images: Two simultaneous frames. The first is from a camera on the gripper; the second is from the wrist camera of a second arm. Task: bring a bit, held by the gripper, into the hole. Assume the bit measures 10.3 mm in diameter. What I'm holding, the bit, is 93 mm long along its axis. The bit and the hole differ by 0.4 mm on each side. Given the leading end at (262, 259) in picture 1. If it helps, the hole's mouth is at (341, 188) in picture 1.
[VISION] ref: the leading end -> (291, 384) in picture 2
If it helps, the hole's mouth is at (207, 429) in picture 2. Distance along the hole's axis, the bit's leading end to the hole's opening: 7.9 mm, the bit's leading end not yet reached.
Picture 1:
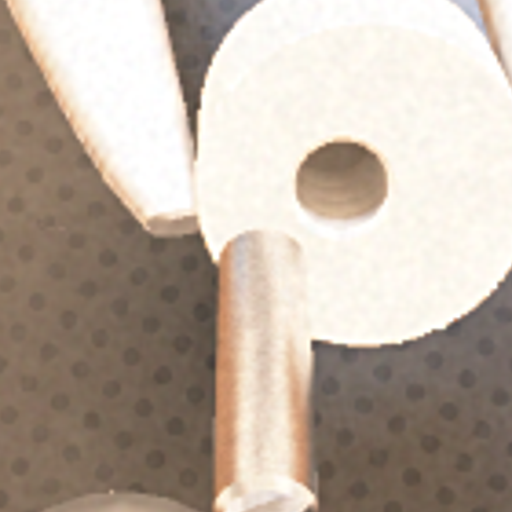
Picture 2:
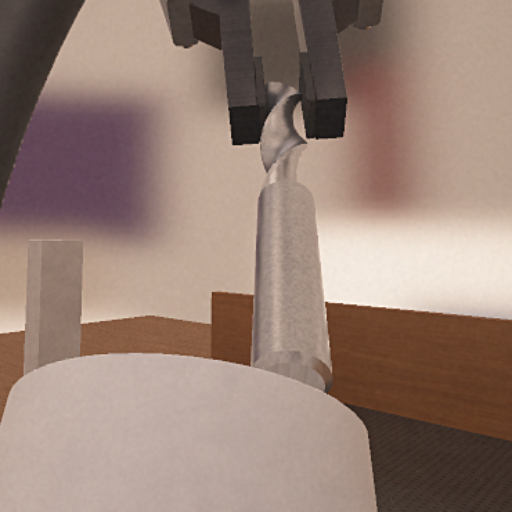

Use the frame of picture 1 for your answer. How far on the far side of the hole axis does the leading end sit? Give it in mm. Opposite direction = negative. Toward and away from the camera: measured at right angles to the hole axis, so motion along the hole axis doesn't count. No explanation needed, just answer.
5.0
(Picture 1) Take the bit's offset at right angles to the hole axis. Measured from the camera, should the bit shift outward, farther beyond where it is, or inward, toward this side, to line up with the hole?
Inward
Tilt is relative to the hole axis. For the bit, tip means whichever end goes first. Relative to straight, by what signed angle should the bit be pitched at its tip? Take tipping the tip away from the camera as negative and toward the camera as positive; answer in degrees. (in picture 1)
-17°
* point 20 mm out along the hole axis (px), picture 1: (351, 246)
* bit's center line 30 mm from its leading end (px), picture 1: (265, 437)
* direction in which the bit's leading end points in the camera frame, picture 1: [0.01, -0.57, 0.82]
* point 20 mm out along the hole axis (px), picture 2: (215, 278)
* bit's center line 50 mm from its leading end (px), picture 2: (285, 177)
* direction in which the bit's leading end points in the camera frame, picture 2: [-0.18, 0.53, -0.83]
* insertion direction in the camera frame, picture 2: [-0.12, 0.75, -0.65]
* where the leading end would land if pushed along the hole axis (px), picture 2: (293, 451)
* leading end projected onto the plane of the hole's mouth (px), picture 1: (261, 235)
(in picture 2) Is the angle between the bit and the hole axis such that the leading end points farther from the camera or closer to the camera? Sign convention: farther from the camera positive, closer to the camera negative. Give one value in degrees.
-17
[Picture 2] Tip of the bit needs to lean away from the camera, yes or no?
Yes
